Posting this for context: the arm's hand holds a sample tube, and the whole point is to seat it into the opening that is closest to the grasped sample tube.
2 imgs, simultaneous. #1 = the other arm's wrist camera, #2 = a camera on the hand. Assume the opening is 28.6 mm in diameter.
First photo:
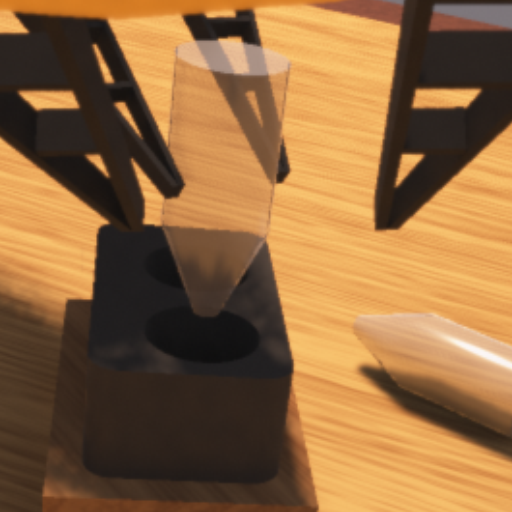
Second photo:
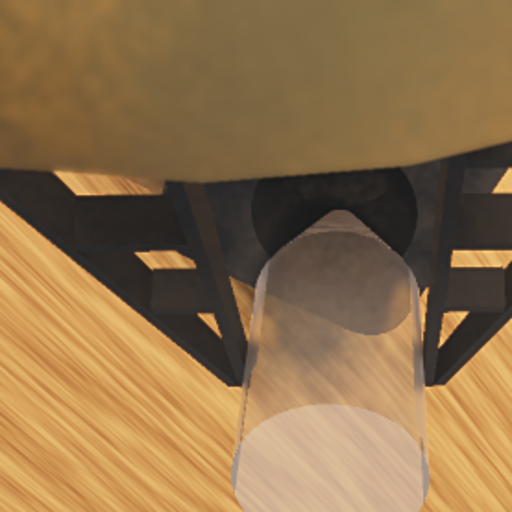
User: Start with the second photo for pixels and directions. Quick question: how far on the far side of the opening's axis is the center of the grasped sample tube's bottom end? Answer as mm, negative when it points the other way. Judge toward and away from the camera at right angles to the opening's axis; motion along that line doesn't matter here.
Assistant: -1.2

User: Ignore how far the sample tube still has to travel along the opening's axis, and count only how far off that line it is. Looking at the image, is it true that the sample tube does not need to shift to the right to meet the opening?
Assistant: Yes
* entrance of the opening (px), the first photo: [202, 333]
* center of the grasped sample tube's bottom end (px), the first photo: [206, 310]
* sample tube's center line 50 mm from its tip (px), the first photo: [227, 113]
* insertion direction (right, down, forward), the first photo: [-0.13, 0.87, 0.48]
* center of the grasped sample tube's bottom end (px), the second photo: [340, 226]
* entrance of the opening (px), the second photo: [334, 215]
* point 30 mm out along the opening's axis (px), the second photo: [330, 316]
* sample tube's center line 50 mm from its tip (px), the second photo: [332, 417]
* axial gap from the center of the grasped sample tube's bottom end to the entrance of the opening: 5.5 mm
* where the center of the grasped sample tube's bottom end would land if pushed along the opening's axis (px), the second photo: [341, 209]
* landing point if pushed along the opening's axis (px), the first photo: [203, 330]
